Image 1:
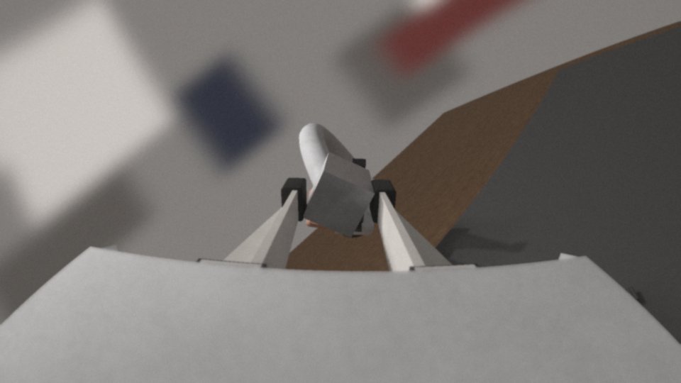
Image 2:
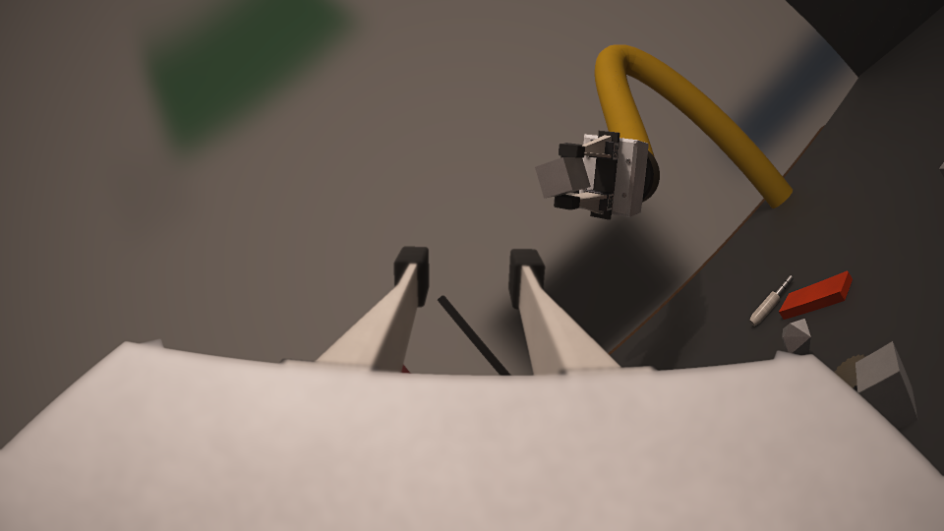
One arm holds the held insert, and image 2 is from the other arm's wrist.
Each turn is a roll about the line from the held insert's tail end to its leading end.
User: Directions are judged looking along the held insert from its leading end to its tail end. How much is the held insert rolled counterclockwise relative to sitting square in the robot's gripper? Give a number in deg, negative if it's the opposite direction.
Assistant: 23
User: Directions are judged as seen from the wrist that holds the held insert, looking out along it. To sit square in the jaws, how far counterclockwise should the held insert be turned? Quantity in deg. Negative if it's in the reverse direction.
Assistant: 23
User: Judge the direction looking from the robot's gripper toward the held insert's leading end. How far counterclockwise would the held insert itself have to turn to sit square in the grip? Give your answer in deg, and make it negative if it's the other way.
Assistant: 23
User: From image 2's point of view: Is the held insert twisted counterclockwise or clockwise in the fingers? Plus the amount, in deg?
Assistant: Counterclockwise, 23°
